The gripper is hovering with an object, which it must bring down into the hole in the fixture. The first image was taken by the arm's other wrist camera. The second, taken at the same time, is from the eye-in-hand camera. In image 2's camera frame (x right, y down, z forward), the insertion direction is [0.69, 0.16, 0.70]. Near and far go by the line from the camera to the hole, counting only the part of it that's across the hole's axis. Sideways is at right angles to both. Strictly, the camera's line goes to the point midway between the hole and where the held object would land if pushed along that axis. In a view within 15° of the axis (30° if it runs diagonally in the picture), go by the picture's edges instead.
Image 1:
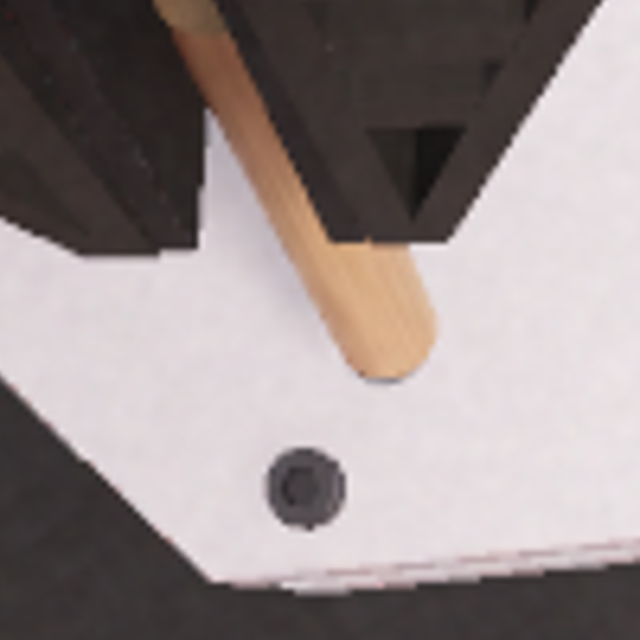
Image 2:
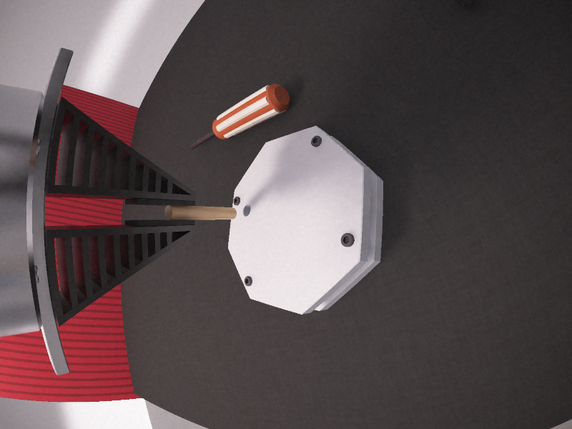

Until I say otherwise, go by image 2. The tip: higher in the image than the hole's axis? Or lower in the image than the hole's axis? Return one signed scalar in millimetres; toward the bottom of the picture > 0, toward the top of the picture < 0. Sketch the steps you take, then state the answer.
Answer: Tip at (232, 213), hole at (246, 210)
Gap along the axis ≈ 8.4 mm
Pushed straight in, it lands at (244, 215)
Its miss has a component of 6.0 px toward the bottom of the picture
Scale that way ≈ 1.74 px/mm
Offset = 6.0 / 1.74 = 3.4 mm
=> +3.4
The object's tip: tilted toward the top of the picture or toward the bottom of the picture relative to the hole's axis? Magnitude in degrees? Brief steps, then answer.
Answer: Tip at (232, 213)
30 mm back along its center line: (189, 212)
If it were straight, that would be at (183, 203)
The difference has a component of 7.6 px toward the bottom of the picture
At about 2.08 px/mm, that's 7.6 / 2.08 = 3.7 mm
Its back end leans asin(3.7 / 30) = 7° that way, so its tip points toward the top of the picture
=> up, 7 degrees
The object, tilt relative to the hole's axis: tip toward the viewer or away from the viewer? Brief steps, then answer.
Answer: If it were straight, the object would be seen about 57° from end-on
It's seen about 43° from end-on
Its back end leans 57 - 43 = 14° toward the viewer, so its tip points away from the viewer
=> away
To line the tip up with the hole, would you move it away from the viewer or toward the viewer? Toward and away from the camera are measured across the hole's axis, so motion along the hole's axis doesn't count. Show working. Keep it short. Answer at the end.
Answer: Image 2: tip at (232, 213), hole at (246, 210)
Image 1: tip at (386, 329), hole at (382, 330)
Let g be the gap along the axis, d the offset away from image 2's camera, and s the offset downward in image 2
s ≈ 3.4 mm
In image 2 it looks 7.4 mm out along the axis: 0.81 g + 0.59 d - 0.01 s = 7.4
In image 1 it looks -0.1 mm across the axis (down is positive): 0.94 d - 0.33 s = -0.1
Solving: g = 8.4 mm, d = 1.1 mm
=> toward
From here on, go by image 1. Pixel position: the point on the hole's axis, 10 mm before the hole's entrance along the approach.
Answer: (328, 306)
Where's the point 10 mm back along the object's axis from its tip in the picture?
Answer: (354, 263)
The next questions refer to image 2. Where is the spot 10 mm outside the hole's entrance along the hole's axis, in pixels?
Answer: (232, 207)
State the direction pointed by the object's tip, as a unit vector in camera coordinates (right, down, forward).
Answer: [0.51, 0.00, 0.86]
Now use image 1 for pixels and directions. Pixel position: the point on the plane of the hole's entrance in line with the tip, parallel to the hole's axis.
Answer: (429, 348)
